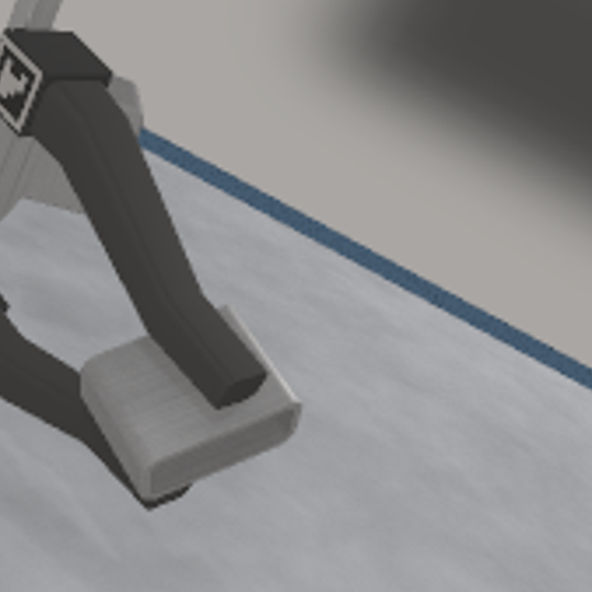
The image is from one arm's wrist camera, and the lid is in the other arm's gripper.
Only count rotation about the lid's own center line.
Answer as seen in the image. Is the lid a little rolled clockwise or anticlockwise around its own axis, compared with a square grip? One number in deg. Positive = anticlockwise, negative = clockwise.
27
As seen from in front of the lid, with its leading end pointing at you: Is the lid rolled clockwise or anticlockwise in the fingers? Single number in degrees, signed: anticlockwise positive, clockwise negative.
27
